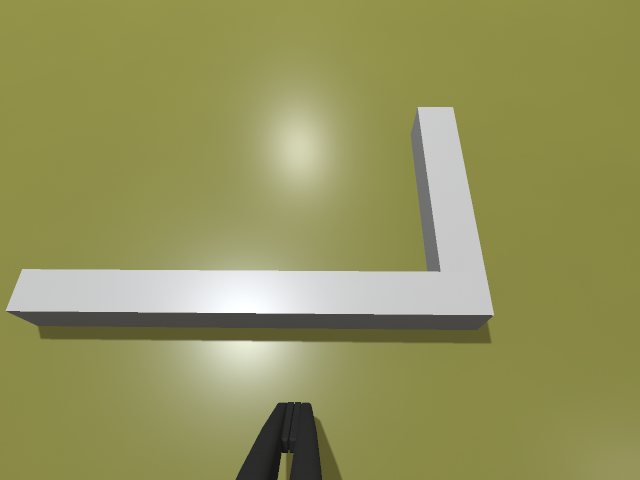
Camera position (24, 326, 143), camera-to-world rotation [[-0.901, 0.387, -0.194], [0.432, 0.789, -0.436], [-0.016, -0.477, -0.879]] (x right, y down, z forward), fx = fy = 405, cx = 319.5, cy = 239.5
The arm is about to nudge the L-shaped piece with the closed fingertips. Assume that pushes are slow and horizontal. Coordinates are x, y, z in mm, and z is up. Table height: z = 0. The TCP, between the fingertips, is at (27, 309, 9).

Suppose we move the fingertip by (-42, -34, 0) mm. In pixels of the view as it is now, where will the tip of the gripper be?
(362, 261)

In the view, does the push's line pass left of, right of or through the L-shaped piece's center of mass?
Right of it

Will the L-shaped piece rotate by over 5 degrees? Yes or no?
Yes
